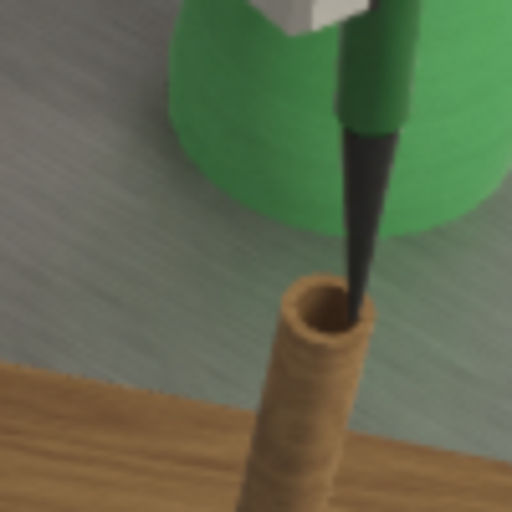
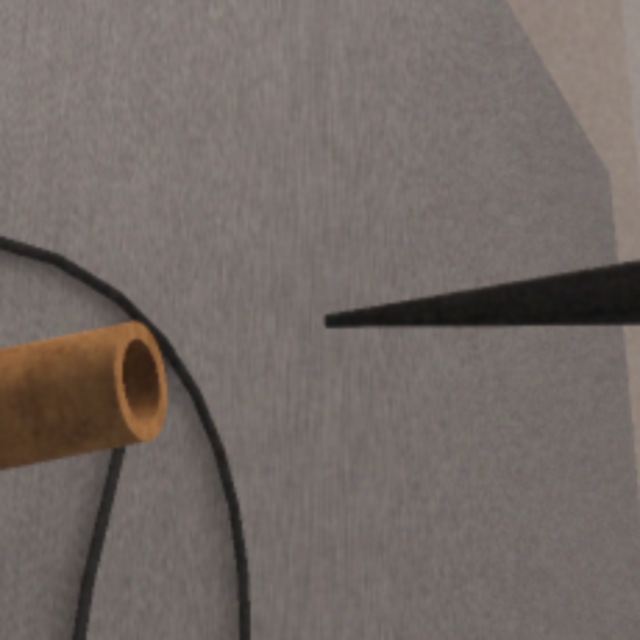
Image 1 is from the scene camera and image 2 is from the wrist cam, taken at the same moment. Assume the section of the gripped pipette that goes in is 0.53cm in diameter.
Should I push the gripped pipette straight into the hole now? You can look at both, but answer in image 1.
Not yet. Tilt the gripped pipette's back end 5.7° right and 4.5° away from the camera, pivoting on its tip. Shift the gripped pipette 0.0024 m left and 0.0106 m away from the camera. Then push it straight in.
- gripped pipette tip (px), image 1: x=354, y=316
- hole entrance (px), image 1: x=328, y=309
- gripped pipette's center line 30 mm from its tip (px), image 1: x=373, y=88
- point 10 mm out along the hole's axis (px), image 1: x=345, y=237
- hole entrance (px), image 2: x=141, y=381
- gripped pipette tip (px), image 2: x=326, y=321
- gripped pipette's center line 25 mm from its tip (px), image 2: x=634, y=292
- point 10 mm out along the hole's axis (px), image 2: x=266, y=356
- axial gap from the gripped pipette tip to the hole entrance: 0.0113 m
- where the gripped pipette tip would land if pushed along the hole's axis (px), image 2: x=193, y=347
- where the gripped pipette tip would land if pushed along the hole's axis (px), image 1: x=334, y=396

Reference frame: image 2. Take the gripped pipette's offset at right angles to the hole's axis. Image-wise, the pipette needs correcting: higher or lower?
Lower

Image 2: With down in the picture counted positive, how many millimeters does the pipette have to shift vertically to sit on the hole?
1.7 mm

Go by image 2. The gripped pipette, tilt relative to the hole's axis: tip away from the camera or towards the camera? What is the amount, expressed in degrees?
towards, 4.1°

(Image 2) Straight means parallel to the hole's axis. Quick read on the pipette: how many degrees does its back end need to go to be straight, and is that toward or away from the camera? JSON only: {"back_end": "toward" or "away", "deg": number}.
{"back_end": "toward", "deg": 4.1}
